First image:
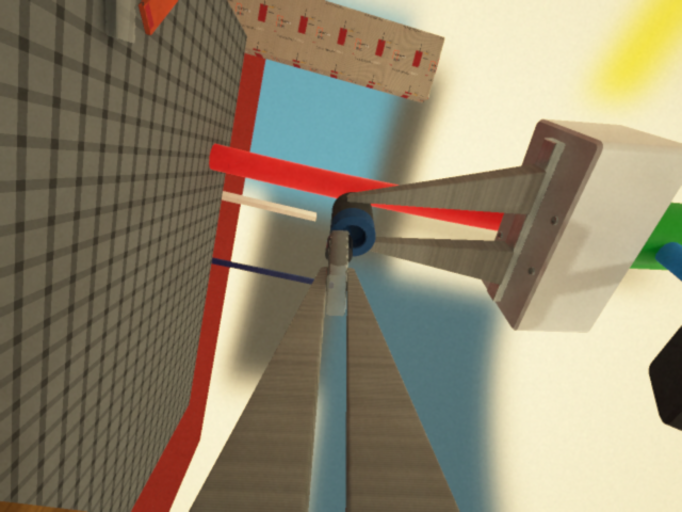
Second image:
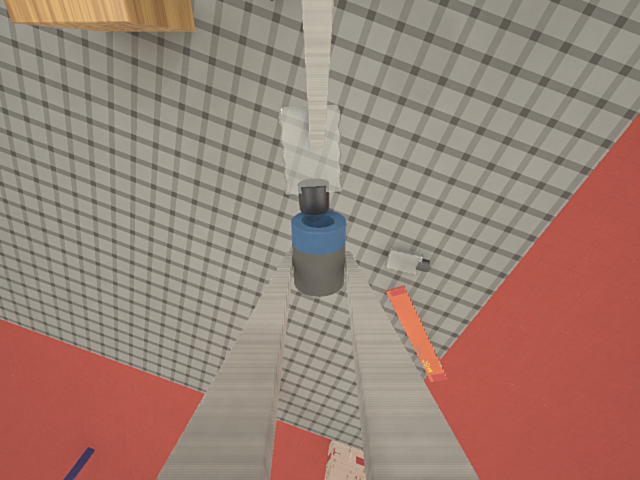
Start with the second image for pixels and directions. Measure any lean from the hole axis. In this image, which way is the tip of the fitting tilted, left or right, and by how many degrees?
Right, 2 degrees
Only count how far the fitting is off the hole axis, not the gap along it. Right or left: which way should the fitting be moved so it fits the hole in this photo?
right
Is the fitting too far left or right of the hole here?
left
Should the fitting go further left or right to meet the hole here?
right
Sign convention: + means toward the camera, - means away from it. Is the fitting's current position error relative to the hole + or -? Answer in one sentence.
The error is -.
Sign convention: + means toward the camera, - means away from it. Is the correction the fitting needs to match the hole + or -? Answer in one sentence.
The correction is +.
